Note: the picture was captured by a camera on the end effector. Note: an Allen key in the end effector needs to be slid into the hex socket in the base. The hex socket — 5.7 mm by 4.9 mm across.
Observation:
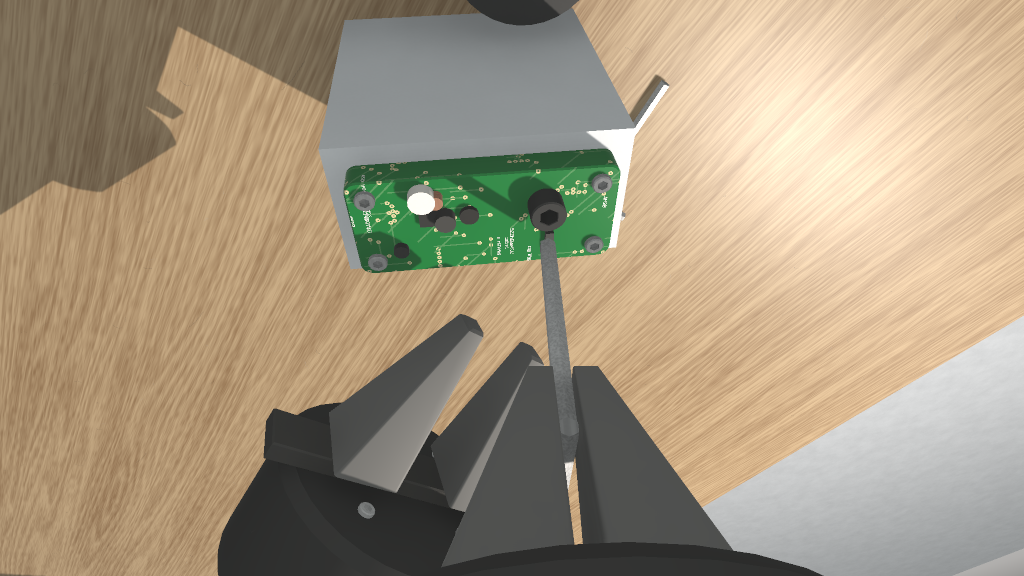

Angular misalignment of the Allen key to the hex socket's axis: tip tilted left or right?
right
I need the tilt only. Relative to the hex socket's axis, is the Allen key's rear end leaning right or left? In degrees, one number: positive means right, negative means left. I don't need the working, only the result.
-4
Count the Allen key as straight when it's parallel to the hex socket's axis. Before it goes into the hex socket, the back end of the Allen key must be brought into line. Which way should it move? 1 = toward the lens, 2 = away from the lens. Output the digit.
2
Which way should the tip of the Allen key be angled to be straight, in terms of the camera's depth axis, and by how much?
Toward the camera, 9°
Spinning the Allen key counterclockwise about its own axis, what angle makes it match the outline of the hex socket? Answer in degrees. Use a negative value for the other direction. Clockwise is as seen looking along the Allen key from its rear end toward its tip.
4
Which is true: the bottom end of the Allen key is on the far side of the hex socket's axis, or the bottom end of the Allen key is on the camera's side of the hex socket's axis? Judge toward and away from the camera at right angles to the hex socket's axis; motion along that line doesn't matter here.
far side
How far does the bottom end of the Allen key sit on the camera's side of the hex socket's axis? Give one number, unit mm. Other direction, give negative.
-9
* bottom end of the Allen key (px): (547, 244)
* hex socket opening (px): (549, 217)
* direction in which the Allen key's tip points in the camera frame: [0.00, -0.61, 0.79]
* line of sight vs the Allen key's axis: 33°
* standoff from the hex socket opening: 0 mm
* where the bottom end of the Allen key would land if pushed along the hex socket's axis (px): (547, 243)
